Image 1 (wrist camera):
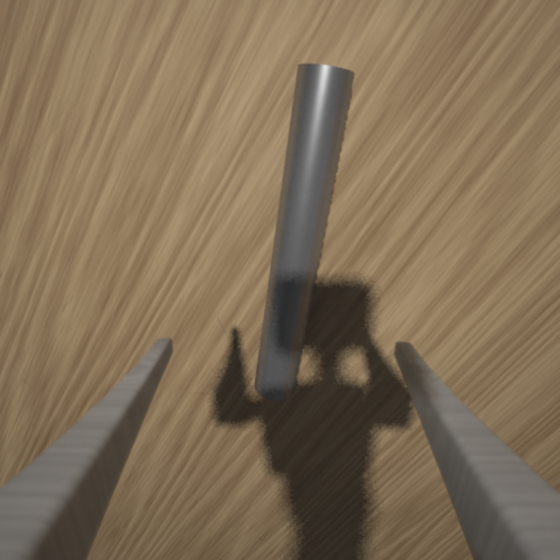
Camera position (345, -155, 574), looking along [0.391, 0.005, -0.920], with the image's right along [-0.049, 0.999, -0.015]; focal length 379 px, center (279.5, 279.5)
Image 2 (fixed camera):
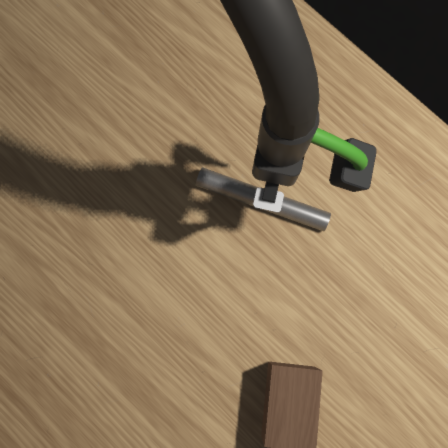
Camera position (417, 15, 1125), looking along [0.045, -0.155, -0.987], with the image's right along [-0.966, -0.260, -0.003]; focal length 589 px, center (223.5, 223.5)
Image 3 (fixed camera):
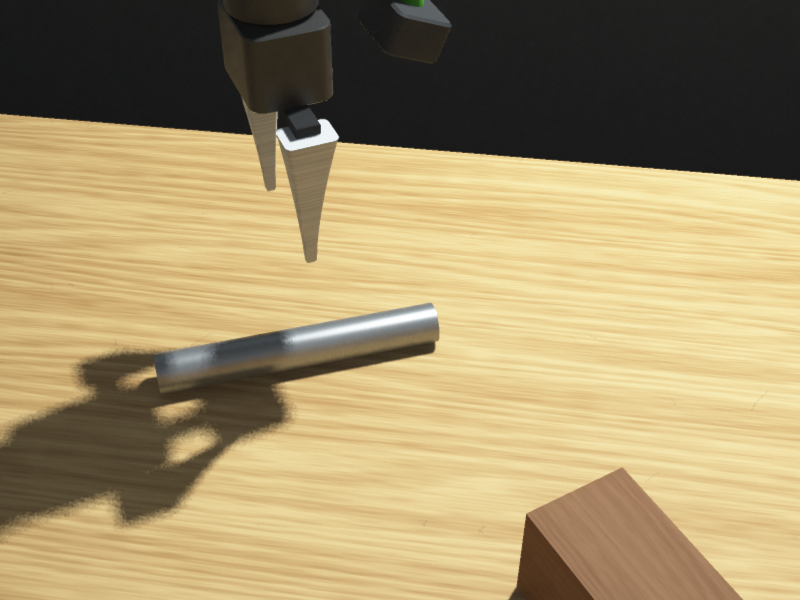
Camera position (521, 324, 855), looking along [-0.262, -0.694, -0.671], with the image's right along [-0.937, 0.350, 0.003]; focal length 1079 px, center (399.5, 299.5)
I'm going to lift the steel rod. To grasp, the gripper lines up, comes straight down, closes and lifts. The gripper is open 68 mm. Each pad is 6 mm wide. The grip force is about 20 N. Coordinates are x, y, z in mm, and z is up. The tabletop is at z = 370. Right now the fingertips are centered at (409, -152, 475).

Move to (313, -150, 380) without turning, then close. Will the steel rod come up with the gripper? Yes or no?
No
